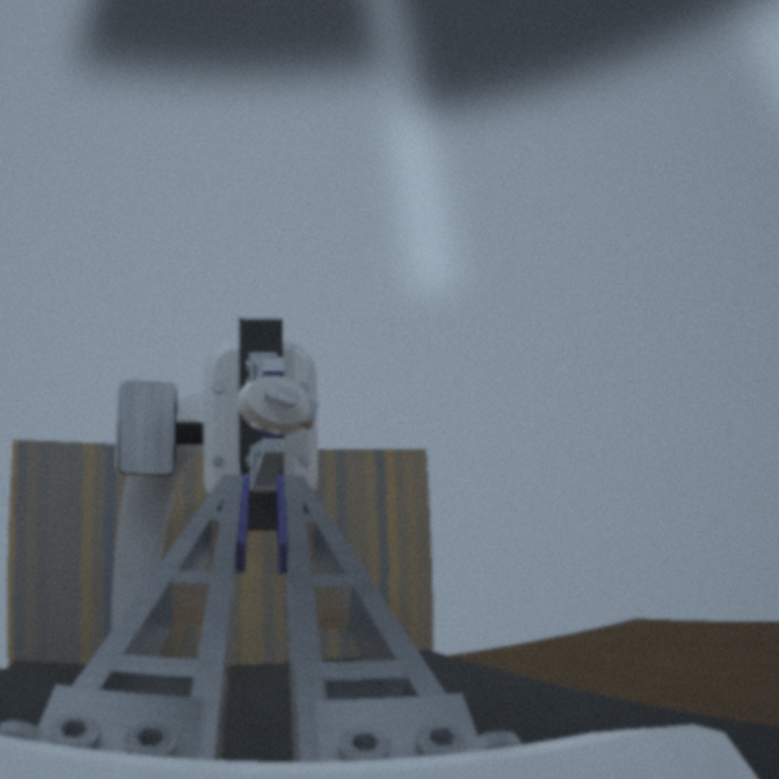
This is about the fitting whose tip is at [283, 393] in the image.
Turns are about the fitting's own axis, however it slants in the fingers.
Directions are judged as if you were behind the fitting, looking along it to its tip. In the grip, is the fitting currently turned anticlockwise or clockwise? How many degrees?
anticlockwise, 19°
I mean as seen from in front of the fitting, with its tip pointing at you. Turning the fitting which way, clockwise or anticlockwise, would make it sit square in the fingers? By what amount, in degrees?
anticlockwise, 19°
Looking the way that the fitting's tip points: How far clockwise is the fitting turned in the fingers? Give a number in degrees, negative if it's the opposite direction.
-19
